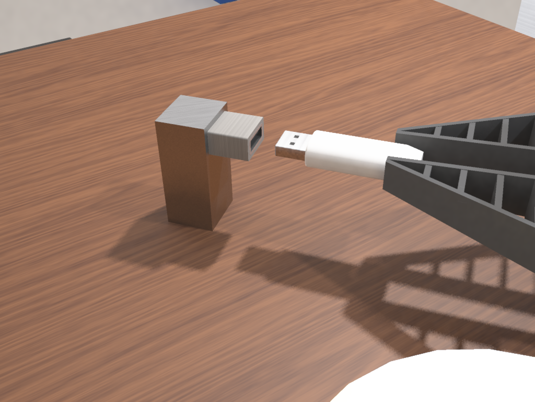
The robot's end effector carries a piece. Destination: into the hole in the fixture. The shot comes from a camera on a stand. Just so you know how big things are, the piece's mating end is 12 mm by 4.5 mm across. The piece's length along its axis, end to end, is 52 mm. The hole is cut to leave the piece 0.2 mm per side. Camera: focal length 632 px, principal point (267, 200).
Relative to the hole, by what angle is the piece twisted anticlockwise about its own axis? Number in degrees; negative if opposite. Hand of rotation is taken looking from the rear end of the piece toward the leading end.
0.0

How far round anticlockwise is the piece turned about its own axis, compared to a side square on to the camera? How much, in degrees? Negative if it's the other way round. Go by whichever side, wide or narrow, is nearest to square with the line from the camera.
32.5
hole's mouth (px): (256, 138)
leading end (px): (279, 142)
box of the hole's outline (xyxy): [250, 125, 261, 152]
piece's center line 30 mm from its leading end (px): (358, 156)
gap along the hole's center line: 9.5 mm
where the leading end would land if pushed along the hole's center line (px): (256, 138)
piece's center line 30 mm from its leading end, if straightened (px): (358, 155)
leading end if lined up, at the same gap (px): (279, 142)
